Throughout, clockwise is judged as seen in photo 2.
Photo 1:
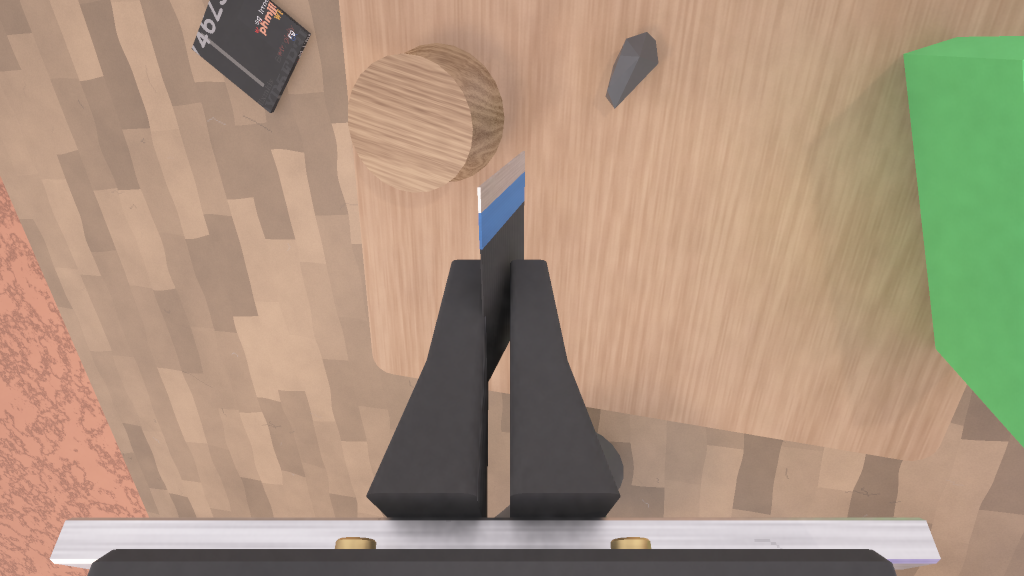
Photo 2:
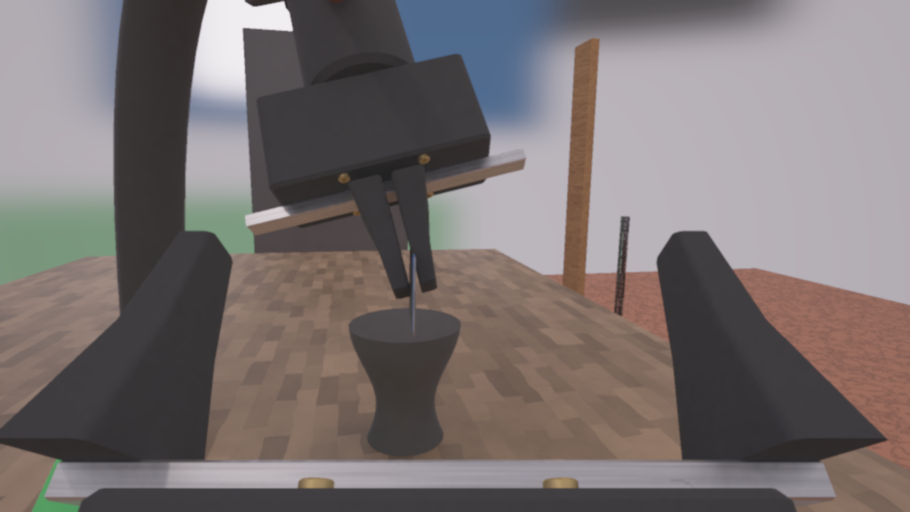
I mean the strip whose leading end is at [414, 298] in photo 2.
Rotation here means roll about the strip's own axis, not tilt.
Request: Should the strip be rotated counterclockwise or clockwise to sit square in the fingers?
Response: Counterclockwise
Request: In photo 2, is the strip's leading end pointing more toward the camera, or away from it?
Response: Toward
